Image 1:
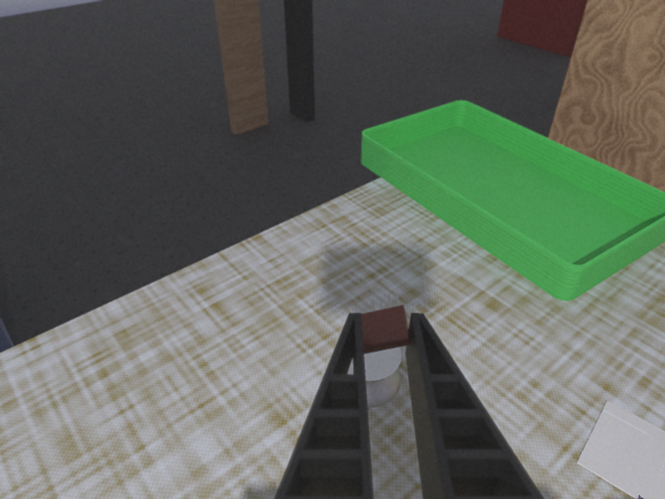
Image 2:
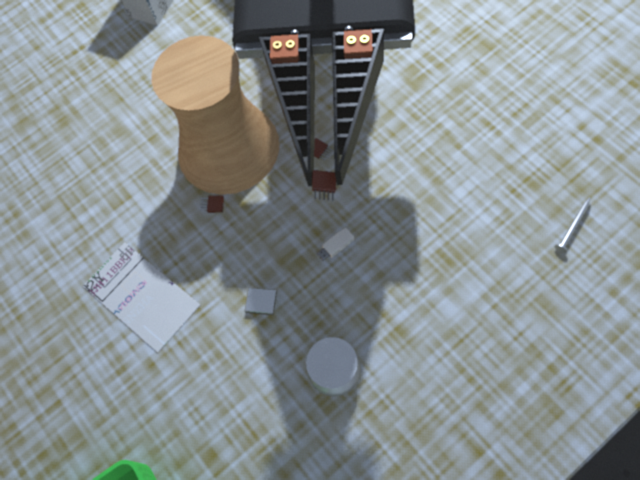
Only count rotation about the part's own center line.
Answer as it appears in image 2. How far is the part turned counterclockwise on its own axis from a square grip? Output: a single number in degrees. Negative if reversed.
-18
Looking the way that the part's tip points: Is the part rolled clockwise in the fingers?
no
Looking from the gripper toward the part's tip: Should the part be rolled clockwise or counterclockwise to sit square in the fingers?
clockwise
